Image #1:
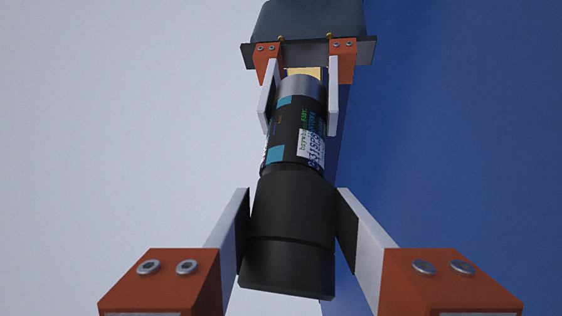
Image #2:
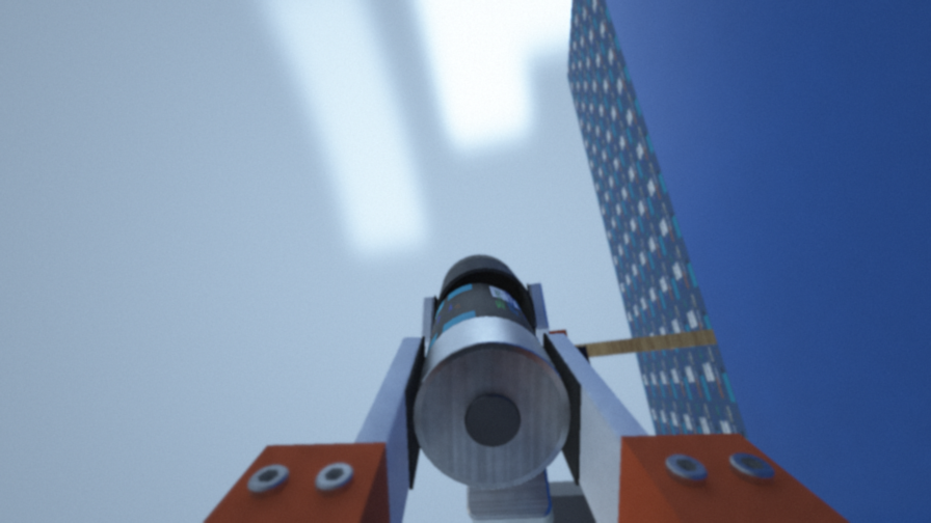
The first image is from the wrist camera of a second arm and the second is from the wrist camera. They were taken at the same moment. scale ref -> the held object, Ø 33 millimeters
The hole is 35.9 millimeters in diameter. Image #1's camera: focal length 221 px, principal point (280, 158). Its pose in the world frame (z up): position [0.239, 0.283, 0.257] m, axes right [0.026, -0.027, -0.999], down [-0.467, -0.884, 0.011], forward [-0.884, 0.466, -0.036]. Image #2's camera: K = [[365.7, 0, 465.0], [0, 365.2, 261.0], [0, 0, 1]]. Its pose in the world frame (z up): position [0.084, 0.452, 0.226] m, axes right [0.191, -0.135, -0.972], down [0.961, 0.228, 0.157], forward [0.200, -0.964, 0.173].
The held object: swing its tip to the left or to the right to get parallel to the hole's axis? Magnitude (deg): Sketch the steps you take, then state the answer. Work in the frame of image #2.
Tip at (479, 326)
50 mm back along its center line: (488, 392)
If it were straight, that would be at (488, 392)
The difference has a component of 0.0 px to the left
At about 4.22 px/mm, that's 0.0 / 4.22 = 0.0 mm
Its rear end leans asin(0.0 / 50) = 0° that way
Answer: 0 degrees

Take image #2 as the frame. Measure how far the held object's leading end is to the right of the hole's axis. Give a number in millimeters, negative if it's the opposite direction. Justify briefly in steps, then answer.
Tip at (479, 326), hole at (485, 317)
Gap along the axis ≈ 4.7 mm
Pushed straight in, it lands at (478, 322)
Its miss has a component of 7.3 px to the left
Scale that way ≈ 2.6 px/mm
Offset = 7.3 / 2.6 = 2.8 mm
Answer: -2.8

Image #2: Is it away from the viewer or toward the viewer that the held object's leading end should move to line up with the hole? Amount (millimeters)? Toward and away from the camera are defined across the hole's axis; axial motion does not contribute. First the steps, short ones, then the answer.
Image #2: tip at (479, 326), hole at (485, 317)
Image #1: tip at (291, 178), hole at (295, 189)
Let g be the gap along the axis, d the offset away from image #2's camera, and s the offset to the right in image #2
s ≈ -2.8 mm
In image #2 it looks 2.9 mm out along the axis: 0.29 g + 0.96 d + 0.03 s = 2.9
In image #1 it looks 5.0 mm out along the axis: 0.91 g + 0.41 d - 0.01 s = 5.0
Solving: g = 4.7 mm, d = 1.7 mm
Answer: Toward, 1.7 mm

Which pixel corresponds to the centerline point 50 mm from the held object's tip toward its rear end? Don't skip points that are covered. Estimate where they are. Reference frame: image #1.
(299, 107)

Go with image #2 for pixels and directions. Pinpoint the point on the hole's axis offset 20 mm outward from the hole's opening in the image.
(488, 334)

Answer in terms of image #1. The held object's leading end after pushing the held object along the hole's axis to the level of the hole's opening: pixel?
(290, 187)

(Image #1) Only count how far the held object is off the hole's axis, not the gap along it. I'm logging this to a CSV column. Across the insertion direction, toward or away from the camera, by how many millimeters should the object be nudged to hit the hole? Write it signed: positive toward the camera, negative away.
-1.8

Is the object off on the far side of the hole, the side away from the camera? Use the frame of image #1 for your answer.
No
